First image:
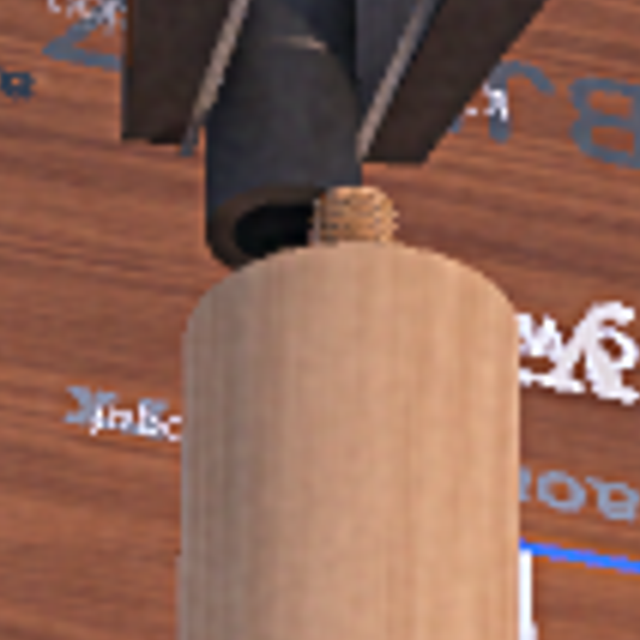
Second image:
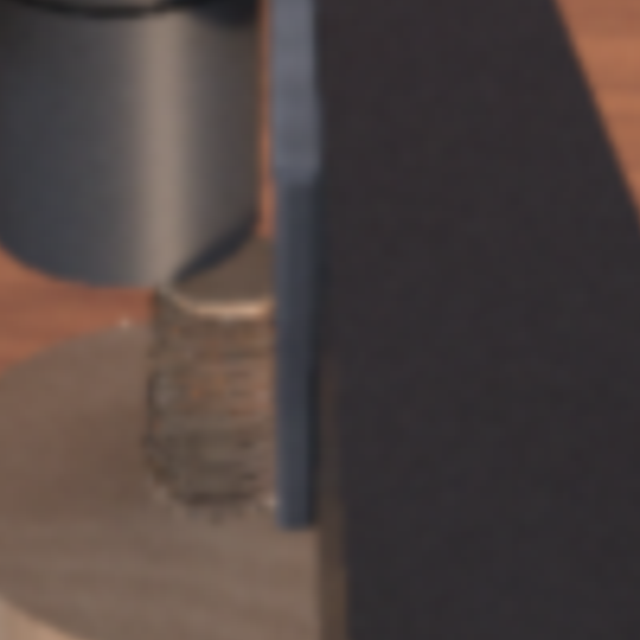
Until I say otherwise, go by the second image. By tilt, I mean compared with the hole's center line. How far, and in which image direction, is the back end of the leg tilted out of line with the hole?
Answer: 2° to the left
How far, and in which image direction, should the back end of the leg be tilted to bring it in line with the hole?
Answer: 2° to the right
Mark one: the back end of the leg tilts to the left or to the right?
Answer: left
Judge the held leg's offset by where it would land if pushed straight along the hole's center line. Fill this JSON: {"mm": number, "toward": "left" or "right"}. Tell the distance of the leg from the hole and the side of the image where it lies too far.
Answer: {"mm": 4.2, "toward": "right"}
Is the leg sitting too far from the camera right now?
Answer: No
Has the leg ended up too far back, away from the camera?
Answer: No
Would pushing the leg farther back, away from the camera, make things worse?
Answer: No
